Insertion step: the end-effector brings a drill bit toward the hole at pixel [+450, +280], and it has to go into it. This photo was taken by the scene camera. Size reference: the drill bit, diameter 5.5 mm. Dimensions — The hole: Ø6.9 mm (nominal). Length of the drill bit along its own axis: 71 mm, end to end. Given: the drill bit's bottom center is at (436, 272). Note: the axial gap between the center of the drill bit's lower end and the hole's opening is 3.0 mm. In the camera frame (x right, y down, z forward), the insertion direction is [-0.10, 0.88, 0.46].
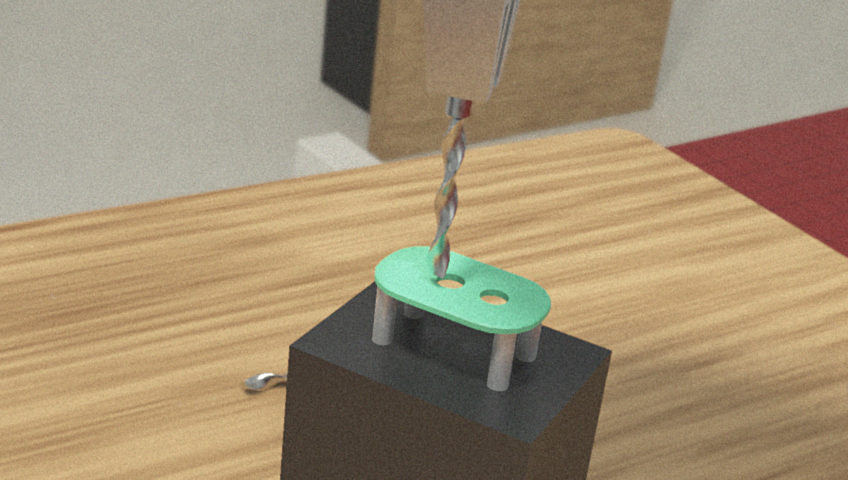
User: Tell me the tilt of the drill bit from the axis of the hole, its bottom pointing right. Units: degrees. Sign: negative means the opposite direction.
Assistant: -1

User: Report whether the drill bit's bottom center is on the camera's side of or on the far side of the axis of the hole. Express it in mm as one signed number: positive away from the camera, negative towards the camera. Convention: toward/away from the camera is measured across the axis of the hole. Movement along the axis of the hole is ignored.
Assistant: -2.5

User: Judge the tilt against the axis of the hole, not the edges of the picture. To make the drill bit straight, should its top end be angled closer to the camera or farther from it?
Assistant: It should be angled closer to the camera.

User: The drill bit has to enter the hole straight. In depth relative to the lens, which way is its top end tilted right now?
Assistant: Away from the lens

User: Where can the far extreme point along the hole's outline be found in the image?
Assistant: (451, 273)

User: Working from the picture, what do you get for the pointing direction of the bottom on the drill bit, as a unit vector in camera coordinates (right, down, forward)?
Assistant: [-0.12, 0.90, 0.42]

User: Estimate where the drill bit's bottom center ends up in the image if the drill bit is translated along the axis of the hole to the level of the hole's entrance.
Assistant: (434, 284)

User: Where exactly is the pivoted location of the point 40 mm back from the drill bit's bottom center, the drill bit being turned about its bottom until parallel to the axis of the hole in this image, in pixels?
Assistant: (456, 113)

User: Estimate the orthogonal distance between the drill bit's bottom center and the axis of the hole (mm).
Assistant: 4.4 mm
